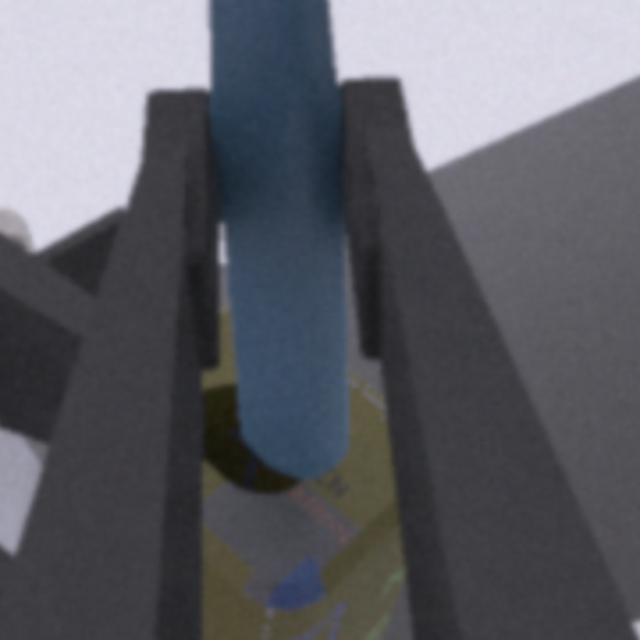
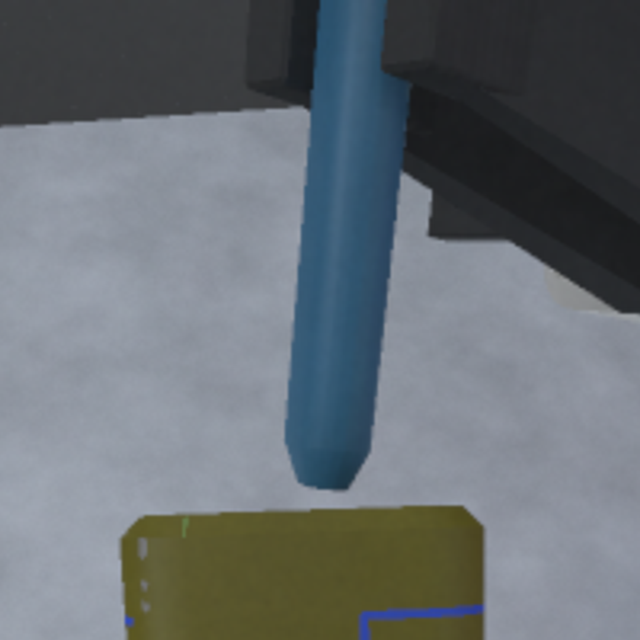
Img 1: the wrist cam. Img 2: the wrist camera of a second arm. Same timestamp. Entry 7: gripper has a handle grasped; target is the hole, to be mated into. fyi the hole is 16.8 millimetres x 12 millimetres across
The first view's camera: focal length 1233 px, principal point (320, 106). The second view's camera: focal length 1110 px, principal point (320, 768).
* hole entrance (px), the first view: (247, 437)
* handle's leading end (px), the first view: (296, 458)
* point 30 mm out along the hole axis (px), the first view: (287, 250)
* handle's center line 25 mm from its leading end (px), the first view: (287, 299)
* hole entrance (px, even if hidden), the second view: (327, 512)
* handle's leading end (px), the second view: (322, 485)
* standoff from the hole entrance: 2.9 mm
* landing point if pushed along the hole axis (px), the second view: (323, 514)
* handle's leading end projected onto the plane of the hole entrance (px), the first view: (292, 474)
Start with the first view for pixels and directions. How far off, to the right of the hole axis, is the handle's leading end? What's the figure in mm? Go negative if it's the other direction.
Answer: 6.0
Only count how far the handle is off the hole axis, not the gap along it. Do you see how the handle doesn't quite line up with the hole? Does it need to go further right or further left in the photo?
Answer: It needs to go further left.
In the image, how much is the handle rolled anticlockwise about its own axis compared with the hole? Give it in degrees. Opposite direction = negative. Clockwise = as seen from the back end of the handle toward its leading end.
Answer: 16
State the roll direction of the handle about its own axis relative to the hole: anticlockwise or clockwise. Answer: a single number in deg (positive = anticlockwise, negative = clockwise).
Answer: 16
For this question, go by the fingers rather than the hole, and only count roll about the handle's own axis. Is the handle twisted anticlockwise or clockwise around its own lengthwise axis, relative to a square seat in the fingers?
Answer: clockwise
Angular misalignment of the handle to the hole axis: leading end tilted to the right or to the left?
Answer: right
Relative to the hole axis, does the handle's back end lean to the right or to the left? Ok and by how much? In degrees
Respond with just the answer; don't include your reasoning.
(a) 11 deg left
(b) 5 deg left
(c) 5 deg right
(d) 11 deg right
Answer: a
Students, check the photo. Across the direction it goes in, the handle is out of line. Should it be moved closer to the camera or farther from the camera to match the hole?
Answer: Farther
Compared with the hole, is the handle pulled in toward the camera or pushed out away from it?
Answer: Pulled in
